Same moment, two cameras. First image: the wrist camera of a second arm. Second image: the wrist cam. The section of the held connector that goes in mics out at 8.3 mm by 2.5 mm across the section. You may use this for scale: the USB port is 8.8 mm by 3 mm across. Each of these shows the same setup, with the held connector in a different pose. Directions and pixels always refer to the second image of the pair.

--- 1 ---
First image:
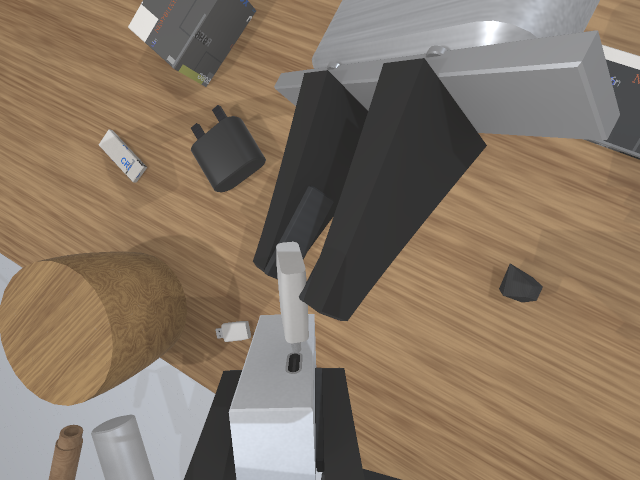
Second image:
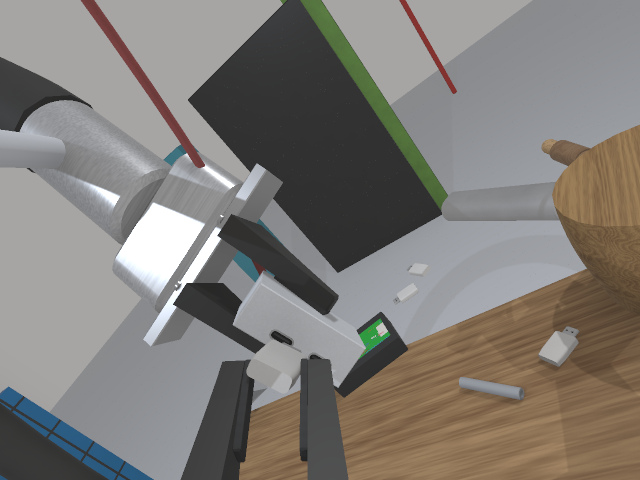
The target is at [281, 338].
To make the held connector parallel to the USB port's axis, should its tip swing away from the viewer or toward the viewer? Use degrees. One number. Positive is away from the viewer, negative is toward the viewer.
-8.7
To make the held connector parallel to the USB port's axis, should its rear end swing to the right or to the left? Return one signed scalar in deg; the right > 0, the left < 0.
14.1
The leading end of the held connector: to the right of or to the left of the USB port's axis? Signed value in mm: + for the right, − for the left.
3.4
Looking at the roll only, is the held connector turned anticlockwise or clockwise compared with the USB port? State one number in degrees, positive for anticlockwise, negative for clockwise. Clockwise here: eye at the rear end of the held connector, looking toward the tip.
10.9
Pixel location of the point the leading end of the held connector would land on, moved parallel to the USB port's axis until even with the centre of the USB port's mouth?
[291, 345]
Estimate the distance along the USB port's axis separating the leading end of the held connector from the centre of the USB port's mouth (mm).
3.7 mm

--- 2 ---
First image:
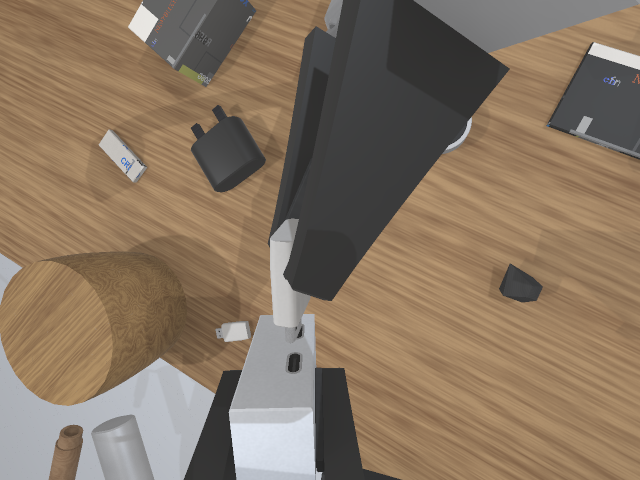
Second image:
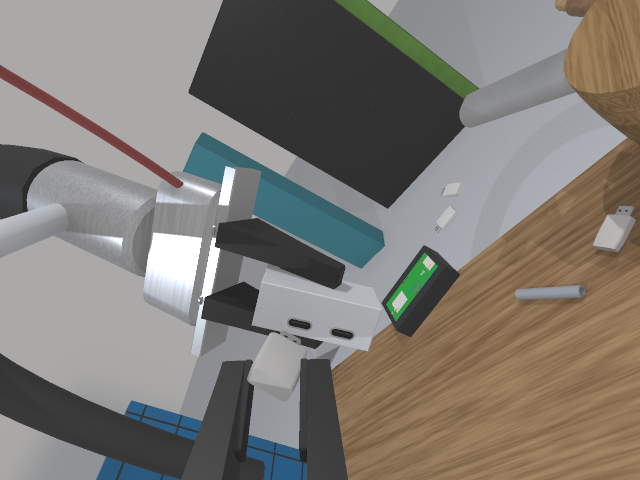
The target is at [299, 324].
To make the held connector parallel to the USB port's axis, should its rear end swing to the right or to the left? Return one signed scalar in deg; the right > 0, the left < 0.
9.0
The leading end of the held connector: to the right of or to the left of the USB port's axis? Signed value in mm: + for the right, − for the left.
-2.8
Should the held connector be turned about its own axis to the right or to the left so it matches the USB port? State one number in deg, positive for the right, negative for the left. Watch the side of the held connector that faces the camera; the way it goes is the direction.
-13.3
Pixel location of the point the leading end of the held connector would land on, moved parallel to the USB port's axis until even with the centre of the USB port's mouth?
[292, 323]
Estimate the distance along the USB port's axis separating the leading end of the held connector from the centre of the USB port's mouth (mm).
10.4 mm

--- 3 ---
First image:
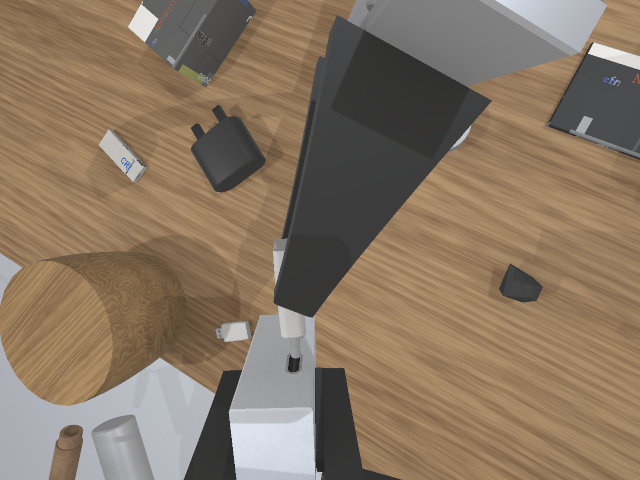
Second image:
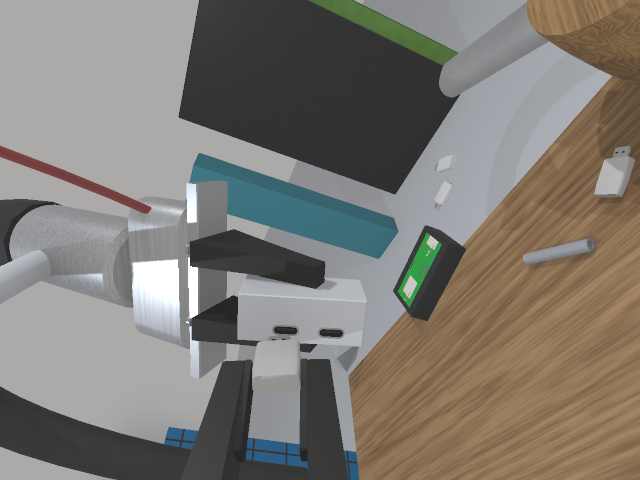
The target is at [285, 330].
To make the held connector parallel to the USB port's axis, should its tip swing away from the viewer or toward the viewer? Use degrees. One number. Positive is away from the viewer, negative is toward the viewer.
-3.2
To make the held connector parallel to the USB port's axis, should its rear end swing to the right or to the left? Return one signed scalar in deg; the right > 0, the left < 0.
-2.7
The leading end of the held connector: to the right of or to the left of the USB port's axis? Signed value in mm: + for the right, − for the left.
-1.9
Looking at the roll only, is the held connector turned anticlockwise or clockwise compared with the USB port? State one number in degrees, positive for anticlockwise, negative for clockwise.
4.9
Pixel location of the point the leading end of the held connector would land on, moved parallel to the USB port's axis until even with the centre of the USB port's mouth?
[280, 332]
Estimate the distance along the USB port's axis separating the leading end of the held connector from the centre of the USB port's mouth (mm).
4.8 mm

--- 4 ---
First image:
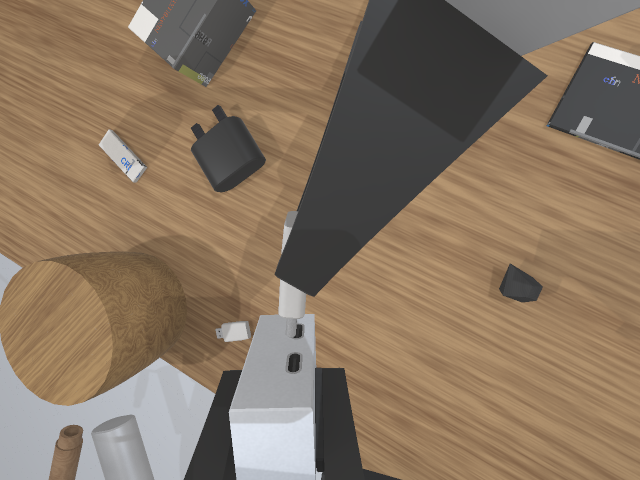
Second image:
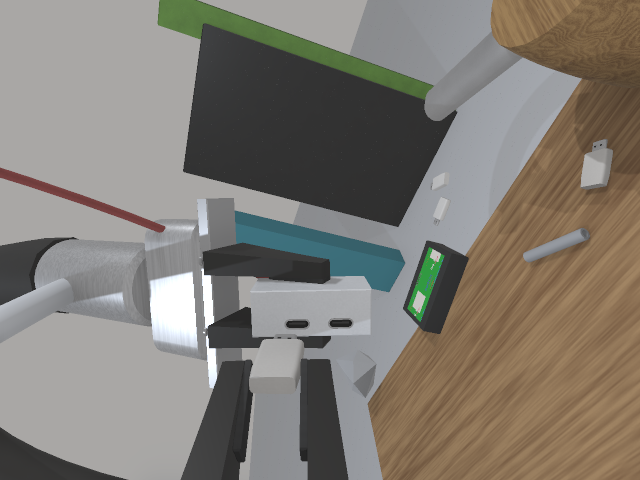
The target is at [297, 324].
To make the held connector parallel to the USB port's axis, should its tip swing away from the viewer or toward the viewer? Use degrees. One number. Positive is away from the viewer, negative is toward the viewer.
6.9
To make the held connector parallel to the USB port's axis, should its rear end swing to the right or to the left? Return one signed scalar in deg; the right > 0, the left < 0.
2.7
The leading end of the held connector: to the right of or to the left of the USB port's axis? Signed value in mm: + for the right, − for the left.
-3.5
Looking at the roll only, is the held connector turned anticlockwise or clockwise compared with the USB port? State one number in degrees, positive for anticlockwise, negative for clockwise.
0.2
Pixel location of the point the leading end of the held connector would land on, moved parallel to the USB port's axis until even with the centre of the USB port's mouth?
[288, 324]
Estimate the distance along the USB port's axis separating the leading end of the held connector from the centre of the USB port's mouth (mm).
12.2 mm

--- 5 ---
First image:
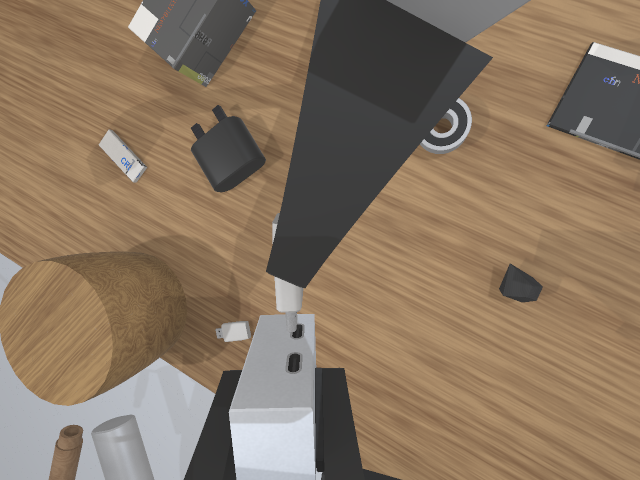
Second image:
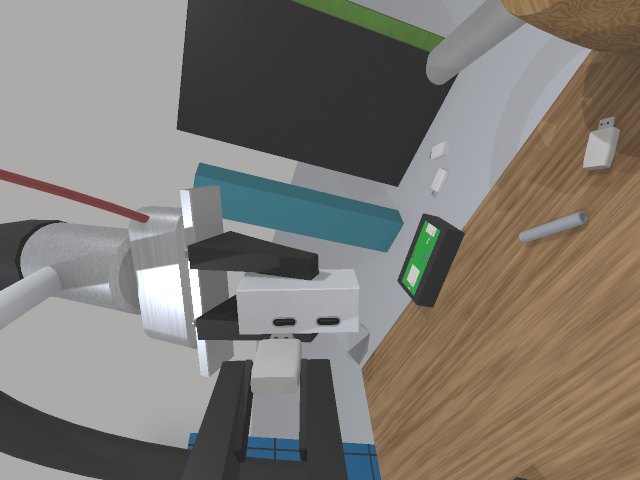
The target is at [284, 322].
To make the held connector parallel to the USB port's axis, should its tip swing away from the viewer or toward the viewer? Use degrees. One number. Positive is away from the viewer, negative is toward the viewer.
0.0
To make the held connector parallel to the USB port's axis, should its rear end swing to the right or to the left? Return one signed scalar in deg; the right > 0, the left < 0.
0.0
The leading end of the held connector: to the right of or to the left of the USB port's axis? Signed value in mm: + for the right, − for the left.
0.0
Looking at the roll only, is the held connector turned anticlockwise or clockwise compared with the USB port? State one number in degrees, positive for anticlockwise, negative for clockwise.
0.0
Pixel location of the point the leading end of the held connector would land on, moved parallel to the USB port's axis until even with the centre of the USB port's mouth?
[284, 322]
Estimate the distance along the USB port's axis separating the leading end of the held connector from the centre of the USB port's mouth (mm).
11.3 mm

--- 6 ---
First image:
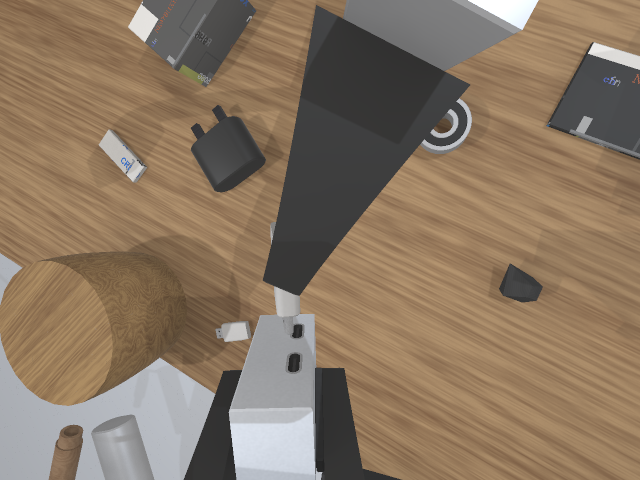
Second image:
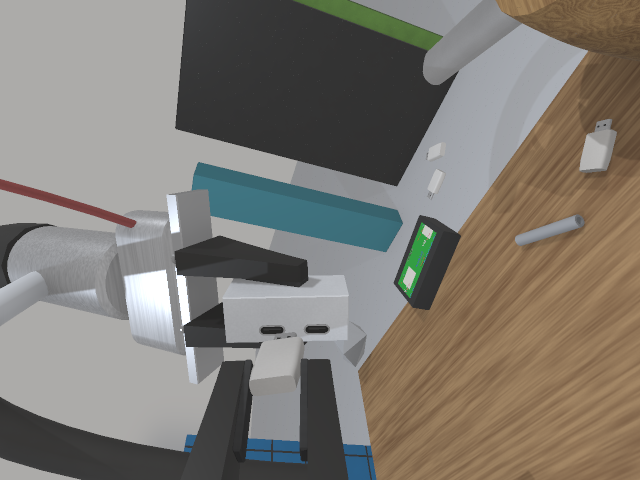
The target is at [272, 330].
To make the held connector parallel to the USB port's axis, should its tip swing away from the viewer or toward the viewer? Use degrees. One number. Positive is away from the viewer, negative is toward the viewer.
1.1
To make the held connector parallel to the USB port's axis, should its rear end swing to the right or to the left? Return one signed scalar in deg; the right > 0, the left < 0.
3.6
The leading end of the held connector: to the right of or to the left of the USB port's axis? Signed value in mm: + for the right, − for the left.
5.4
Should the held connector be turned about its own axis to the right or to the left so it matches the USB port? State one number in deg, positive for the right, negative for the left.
9.6
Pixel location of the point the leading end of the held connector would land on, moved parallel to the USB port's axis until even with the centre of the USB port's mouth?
[287, 326]
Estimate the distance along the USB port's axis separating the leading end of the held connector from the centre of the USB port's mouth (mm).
7.7 mm
